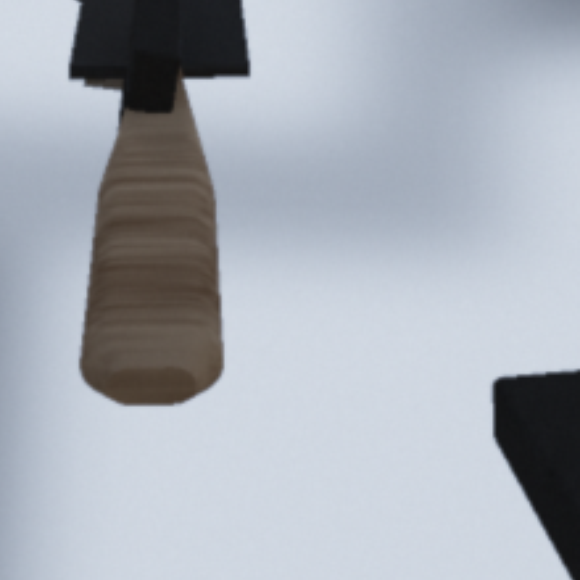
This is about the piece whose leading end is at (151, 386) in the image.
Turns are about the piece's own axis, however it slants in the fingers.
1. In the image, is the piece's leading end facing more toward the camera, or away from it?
toward

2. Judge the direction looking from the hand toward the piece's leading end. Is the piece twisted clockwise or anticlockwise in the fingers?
clockwise
